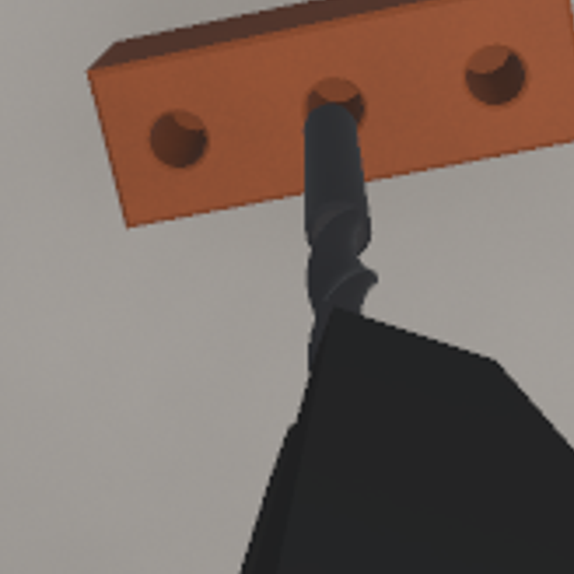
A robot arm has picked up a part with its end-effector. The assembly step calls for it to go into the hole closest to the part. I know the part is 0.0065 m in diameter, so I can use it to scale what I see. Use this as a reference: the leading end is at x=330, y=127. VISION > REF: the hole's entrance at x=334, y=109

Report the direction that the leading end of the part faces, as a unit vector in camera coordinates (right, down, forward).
[0.02, -0.24, 0.97]
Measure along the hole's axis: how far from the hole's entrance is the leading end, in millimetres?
Hard to tell from nearly end-on: about 0 to 19 mm. A side view would help.
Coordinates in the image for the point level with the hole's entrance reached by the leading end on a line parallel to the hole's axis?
x=332, y=109
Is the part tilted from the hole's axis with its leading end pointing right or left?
left
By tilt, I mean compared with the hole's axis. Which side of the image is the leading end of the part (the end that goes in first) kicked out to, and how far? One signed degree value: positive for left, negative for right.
3.0°
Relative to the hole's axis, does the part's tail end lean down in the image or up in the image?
down
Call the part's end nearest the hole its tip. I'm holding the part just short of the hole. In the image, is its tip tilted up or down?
Up
